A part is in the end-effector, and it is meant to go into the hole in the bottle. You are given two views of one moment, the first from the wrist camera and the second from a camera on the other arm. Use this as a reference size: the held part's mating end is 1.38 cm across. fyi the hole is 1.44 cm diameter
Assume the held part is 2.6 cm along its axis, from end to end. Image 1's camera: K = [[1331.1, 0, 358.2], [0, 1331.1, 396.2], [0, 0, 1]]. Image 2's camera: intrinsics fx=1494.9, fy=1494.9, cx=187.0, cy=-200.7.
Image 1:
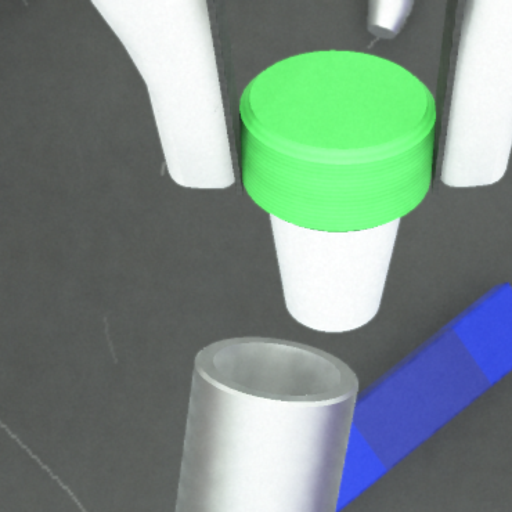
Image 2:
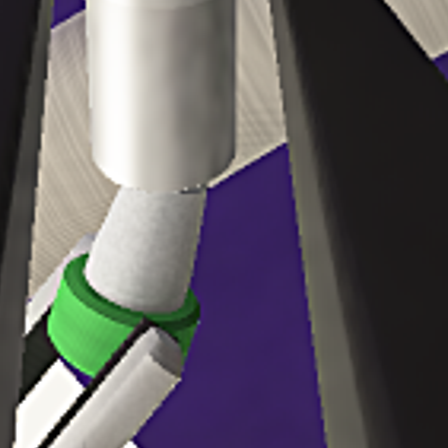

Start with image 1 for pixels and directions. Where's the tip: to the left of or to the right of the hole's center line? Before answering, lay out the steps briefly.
Tip at x=332, y=299, hole at x=277, y=368
Gap along the axis ≈ 8.1 mm
Pushed straight in, it lands at x=321, y=366
Its miss has a component of 42.9 px to the right
Scale that way ≈ 8.9 px/mm
Offset = 42.9 / 8.9 = 4.8 mm
Answer: right
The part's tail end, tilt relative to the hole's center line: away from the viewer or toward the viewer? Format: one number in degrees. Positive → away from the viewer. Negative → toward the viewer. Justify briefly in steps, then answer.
If it were straight, the part would be seen about 71° from end-on
It's seen about 49° from end-on
Its tail end leans 71 - 49 = 22° toward the viewer, so its tip points away from the viewer
Answer: -22
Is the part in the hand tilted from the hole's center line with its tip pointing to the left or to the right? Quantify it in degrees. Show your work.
Tip at x=332, y=299
20 mm back along its center line: x=337, y=149
If it were straight, that would be at x=362, y=122
The difference has a component of 21.7 px to the left
At about 9.74 px/mm, that's 21.7 / 9.74 = 2.2 mm
Its tail end leans asin(2.2 / 20) = 6° that way, so its tip points to the right
Answer: right, 6 deg
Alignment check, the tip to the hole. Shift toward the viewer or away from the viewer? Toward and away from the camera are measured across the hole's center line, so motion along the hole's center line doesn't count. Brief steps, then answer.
Image 1: tip at x=332, y=299, hole at x=277, y=368
Image 2: tip at x=170, y=174, hole at x=164, y=148
Let g be the gap along the axis, d the offset away from image 1's camera, and s the offset to the right in image 1
s ≈ 4.8 mm
In image 1 it looks 8.4 mm out along the axis: 0.92 g + 0.39 d - 0.01 s = 8.4
In image 2 it looks 0.7 mm across the axis (right is positive): 0.94 d - 0.34 s = 0.7
Solving: g = 8.1 mm, d = 2.5 mm
Answer: toward
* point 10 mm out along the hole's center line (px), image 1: x=290, y=284
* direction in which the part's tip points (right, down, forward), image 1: [-0.04, 0.70, 0.71]
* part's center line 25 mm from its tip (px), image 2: x=115, y=342
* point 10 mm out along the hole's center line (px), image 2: x=165, y=212
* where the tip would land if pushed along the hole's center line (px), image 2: x=169, y=123
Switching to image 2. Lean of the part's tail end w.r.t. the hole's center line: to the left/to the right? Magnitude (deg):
left, 18 deg
